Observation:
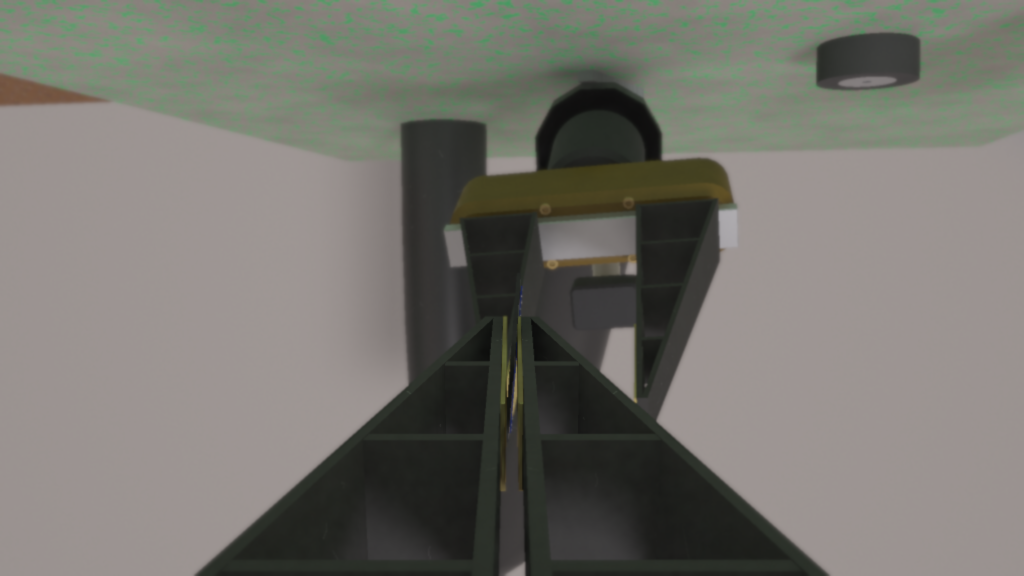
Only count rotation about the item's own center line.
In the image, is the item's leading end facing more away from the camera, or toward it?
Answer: away
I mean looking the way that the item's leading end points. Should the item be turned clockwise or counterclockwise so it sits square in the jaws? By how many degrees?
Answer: 4 degrees counterclockwise
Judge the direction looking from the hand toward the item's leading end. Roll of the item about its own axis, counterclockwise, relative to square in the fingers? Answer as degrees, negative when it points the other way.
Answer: -4
